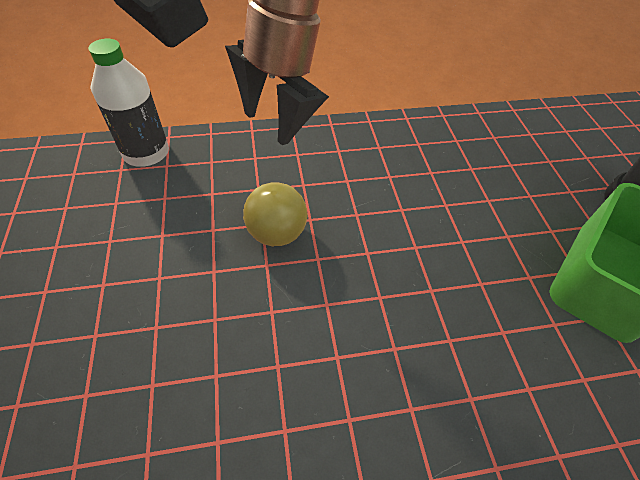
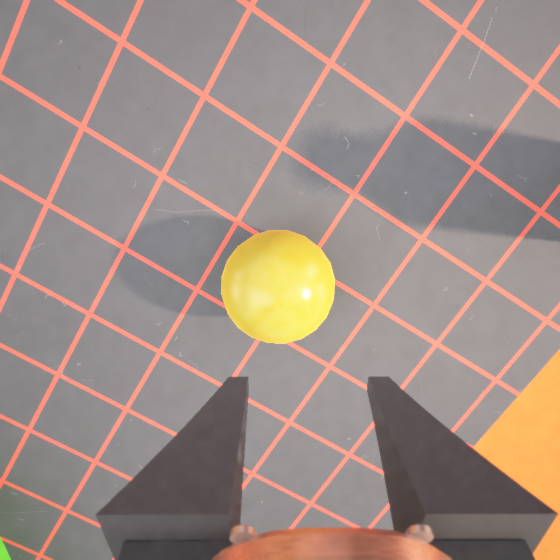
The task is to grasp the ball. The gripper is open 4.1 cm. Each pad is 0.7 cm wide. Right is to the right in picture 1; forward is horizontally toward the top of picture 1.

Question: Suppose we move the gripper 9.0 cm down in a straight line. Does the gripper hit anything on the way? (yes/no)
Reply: yes
